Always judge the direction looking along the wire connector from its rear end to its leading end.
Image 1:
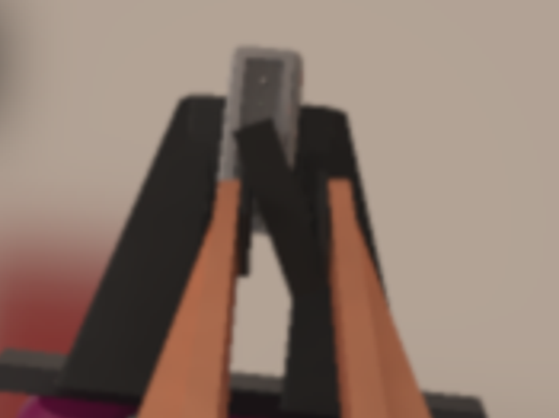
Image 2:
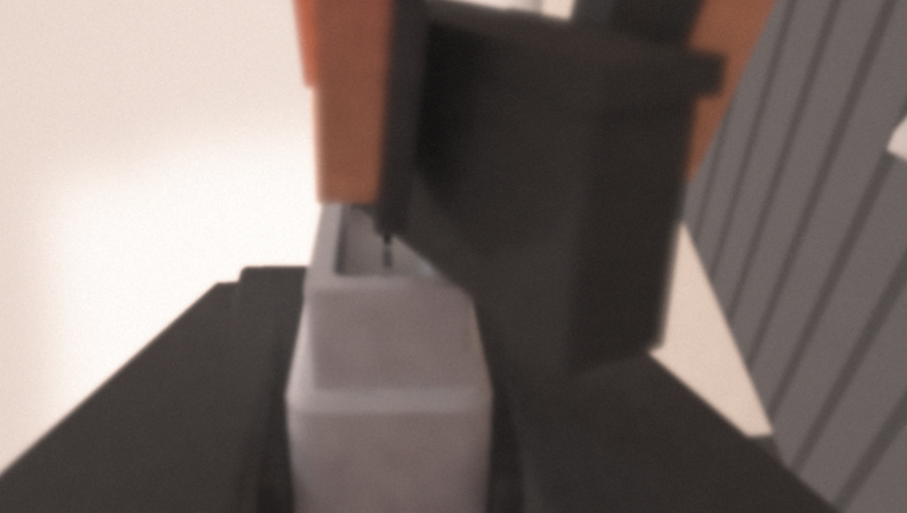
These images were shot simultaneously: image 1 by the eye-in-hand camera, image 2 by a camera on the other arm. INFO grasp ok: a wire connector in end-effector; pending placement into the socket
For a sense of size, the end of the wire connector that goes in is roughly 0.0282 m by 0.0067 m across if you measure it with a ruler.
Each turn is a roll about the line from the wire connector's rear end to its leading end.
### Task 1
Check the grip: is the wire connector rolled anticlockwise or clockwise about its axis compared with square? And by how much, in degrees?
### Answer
20° anticlockwise
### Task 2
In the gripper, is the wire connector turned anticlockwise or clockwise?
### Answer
Anticlockwise
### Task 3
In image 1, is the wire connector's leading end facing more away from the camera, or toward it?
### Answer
Away
